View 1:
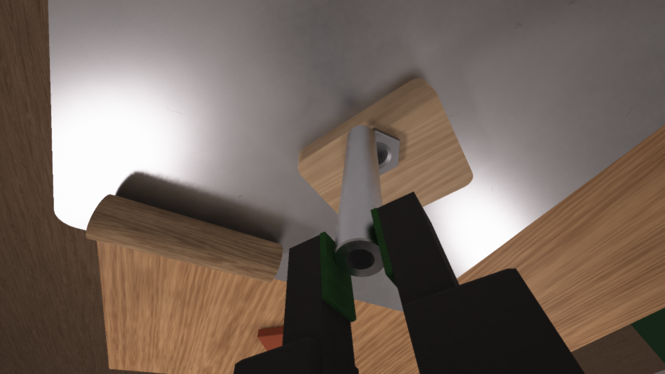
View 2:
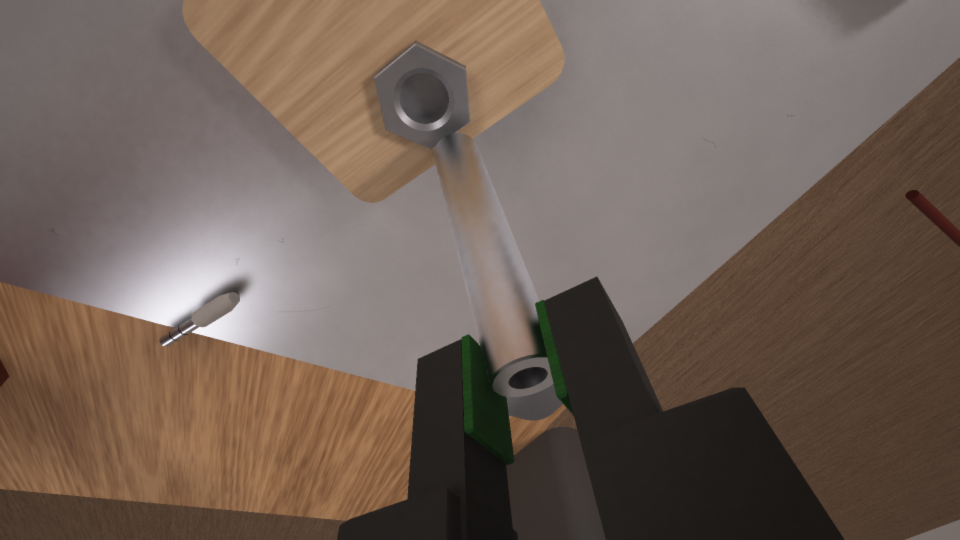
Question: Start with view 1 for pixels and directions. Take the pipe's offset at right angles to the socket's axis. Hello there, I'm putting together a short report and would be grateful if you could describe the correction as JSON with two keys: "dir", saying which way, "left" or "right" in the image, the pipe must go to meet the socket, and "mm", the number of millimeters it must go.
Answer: {"dir": "right", "mm": 4.5}
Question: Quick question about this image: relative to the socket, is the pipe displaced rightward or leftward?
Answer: It's displaced leftward.
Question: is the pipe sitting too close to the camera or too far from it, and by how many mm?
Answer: too close to the camera, 18.6 mm
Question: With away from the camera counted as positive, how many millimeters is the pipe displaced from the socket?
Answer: -18.6 mm
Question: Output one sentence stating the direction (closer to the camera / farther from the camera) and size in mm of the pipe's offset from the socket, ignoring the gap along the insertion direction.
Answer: The pipe is 18.6 mm closer to the camera.
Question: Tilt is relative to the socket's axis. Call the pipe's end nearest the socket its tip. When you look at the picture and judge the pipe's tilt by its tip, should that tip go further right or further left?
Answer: The tip should go further left.
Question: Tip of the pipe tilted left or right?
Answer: Right
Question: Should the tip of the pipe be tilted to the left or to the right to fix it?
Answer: The tip should be tilted to the left.
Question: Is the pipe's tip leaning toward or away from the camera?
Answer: It's leaning away from the camera.
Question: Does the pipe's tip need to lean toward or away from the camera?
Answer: It needs to lean toward the camera.
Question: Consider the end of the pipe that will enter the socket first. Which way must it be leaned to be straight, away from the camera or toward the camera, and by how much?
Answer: Toward the camera, 8.6°
